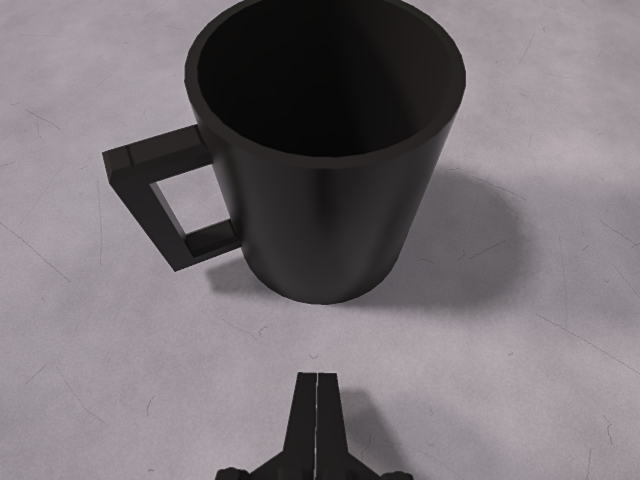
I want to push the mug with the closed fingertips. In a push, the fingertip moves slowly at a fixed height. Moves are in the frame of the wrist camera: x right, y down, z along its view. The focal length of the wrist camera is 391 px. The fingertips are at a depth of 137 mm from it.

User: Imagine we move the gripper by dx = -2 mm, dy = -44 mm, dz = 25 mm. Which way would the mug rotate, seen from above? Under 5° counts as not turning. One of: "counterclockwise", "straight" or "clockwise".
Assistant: straight
